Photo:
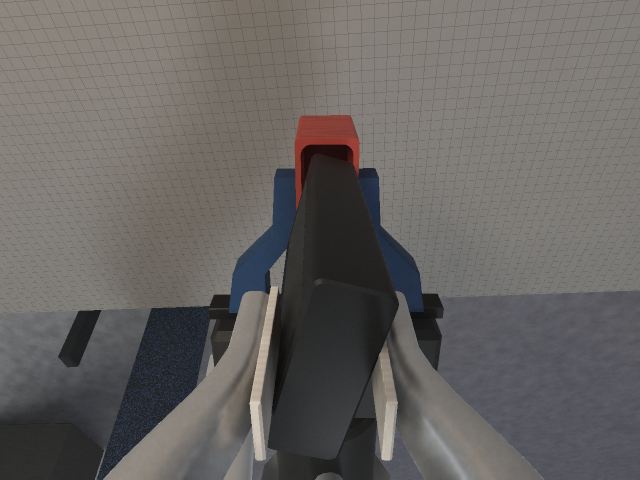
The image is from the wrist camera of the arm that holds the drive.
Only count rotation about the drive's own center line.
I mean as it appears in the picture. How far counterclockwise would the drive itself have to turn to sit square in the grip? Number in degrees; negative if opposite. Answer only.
16
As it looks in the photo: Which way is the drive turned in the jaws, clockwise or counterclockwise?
Clockwise
